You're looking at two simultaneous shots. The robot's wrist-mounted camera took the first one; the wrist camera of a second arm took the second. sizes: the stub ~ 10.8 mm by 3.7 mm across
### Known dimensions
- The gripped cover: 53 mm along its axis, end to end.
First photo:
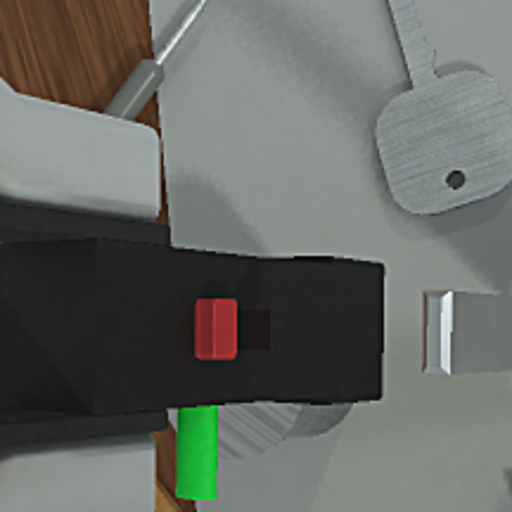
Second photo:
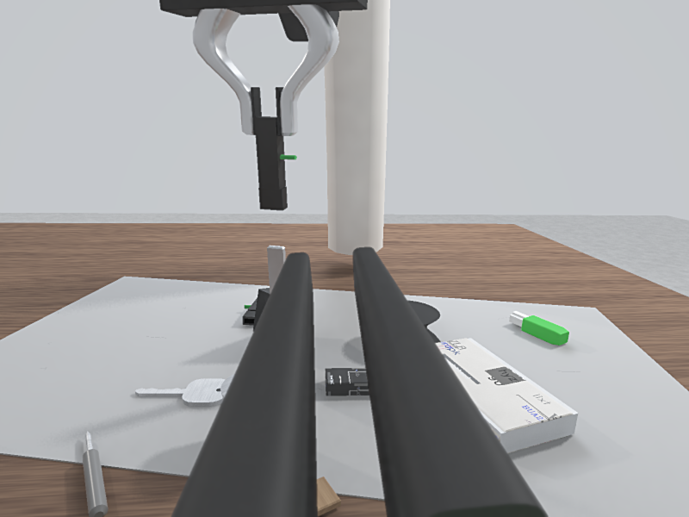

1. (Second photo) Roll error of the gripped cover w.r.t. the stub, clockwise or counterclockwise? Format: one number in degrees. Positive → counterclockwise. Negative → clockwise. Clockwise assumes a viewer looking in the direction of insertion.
0.0
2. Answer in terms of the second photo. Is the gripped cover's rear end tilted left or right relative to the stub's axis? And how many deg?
0.0°
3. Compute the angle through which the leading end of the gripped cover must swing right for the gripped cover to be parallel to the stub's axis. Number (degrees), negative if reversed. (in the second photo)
0.0
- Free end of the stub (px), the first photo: (434, 332)
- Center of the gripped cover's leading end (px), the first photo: (350, 330)
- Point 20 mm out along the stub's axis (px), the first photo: (367, 331)
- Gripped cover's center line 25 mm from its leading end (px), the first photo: (234, 329)
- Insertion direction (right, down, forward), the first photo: [0.66, 0.01, 0.76]
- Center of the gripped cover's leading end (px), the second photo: (273, 208)
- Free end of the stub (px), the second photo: (275, 246)
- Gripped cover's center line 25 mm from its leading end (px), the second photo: (271, 167)
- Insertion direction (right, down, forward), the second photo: [0.00, 0.93, 0.36]
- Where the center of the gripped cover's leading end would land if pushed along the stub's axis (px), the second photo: (275, 246)
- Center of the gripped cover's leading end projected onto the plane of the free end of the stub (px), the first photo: (434, 332)
